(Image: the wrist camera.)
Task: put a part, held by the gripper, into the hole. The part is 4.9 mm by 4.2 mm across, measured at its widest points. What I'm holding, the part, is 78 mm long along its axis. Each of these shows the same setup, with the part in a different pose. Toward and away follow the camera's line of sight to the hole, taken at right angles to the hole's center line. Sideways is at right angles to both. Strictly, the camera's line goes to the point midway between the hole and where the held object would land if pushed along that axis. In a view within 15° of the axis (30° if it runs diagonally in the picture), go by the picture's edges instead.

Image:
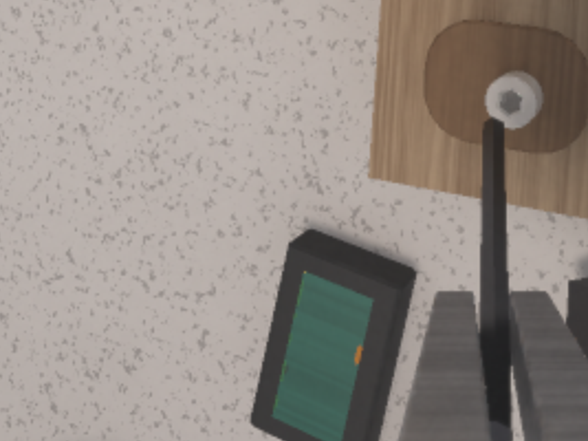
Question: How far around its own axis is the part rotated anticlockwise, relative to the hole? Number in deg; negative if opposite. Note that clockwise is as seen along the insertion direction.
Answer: 4.2
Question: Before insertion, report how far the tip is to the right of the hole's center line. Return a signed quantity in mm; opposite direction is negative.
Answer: -1
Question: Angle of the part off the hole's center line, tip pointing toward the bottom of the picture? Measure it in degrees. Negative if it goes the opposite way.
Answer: -14.2
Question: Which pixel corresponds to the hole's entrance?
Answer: (510, 102)
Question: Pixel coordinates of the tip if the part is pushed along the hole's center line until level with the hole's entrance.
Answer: (506, 116)

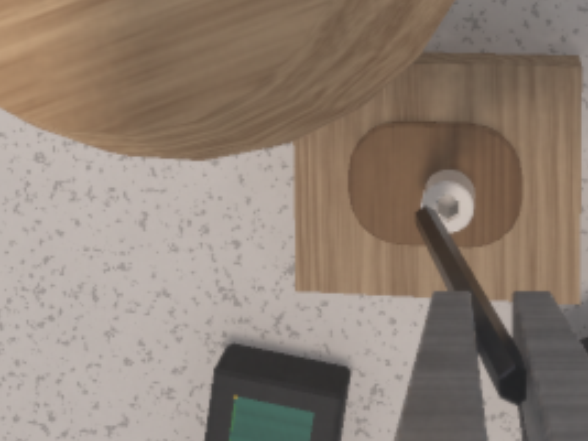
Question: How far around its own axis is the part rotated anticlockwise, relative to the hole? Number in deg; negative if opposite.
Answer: 3.2
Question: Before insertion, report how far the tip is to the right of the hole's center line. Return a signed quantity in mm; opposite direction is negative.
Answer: -4
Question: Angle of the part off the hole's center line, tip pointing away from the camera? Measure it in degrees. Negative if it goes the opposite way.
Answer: 12.1
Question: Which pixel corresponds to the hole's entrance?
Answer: (447, 207)
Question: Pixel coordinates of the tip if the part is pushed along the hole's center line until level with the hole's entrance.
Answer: (428, 204)

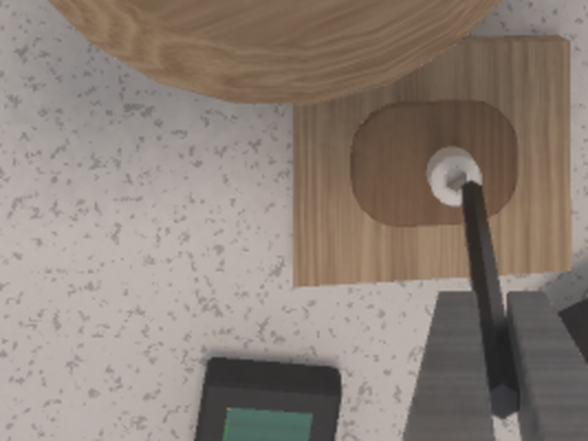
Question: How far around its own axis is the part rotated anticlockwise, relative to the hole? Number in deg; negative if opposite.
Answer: 0.0
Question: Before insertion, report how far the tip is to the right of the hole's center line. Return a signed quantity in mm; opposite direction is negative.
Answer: 2
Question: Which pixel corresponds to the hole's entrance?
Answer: (456, 180)
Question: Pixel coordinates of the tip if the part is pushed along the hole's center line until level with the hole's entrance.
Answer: (461, 174)

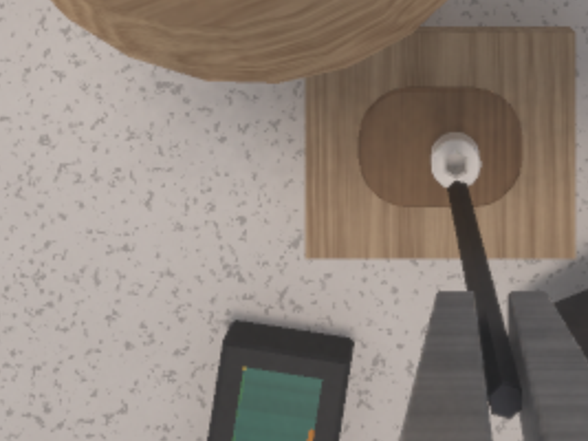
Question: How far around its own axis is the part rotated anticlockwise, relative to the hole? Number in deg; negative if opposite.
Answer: 13.6
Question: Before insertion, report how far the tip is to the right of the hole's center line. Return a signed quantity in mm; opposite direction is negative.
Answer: 0
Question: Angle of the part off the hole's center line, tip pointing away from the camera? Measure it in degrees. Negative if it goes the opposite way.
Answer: -0.3
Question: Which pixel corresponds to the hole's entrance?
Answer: (456, 164)
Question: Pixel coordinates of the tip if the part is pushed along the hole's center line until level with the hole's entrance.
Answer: (455, 165)

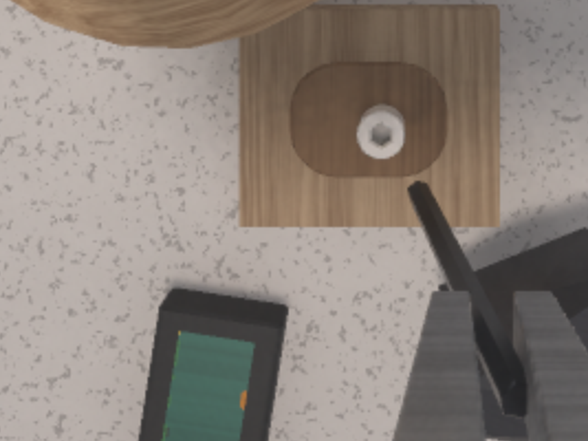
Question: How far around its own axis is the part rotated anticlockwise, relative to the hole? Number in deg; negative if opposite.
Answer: 12.4
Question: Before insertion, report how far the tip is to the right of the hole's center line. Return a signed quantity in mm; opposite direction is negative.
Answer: 9
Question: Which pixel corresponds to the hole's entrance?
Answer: (380, 135)
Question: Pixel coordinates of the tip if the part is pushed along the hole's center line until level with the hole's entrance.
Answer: (419, 153)

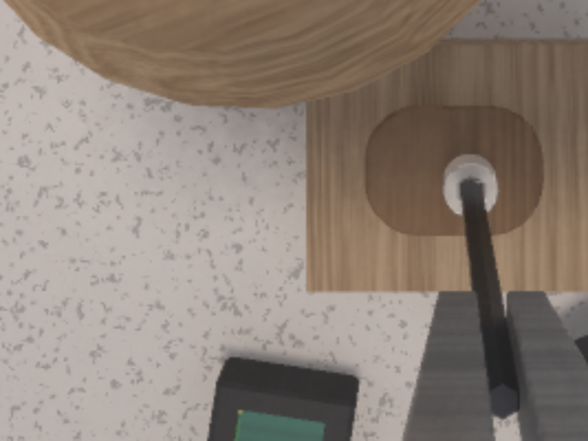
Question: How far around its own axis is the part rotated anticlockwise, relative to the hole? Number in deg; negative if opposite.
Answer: 0.0
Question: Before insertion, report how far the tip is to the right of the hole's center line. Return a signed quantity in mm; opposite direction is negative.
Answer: 0
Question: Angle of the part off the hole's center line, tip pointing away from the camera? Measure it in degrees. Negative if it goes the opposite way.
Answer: 0.0
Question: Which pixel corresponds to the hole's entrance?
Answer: (471, 190)
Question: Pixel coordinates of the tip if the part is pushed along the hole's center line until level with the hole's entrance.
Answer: (471, 190)

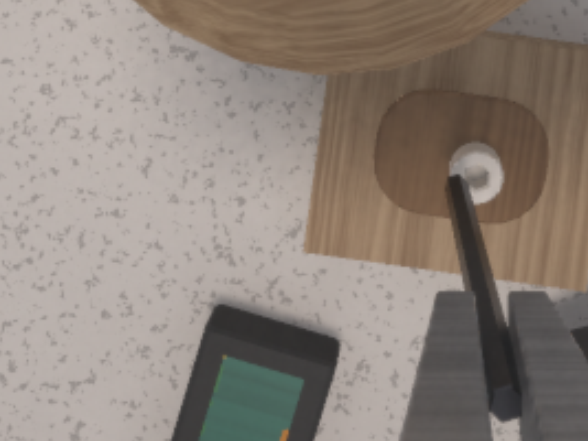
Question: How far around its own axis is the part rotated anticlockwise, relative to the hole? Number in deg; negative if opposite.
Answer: -6.3
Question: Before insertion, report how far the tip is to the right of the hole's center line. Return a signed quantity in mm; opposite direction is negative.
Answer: -4
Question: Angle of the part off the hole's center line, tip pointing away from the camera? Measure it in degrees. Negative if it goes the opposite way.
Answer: -0.6
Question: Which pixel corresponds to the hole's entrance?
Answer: (477, 178)
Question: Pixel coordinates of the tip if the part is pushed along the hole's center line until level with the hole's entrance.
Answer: (455, 174)

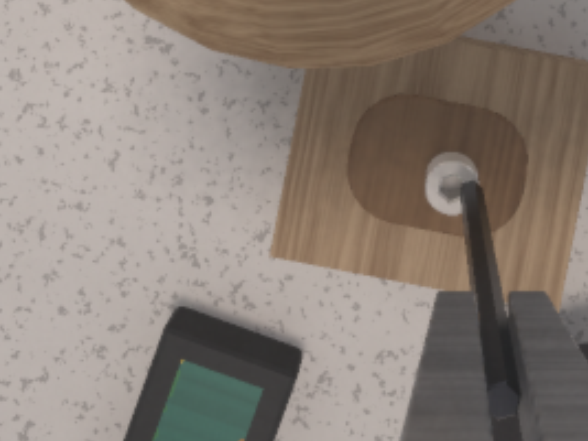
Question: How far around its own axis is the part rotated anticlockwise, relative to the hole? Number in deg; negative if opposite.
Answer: -2.9
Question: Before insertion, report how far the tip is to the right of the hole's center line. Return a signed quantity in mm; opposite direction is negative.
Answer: 4
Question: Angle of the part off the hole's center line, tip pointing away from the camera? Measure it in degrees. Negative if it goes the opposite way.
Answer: 0.0
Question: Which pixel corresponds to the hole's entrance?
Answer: (452, 188)
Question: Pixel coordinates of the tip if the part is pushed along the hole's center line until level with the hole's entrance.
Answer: (471, 190)
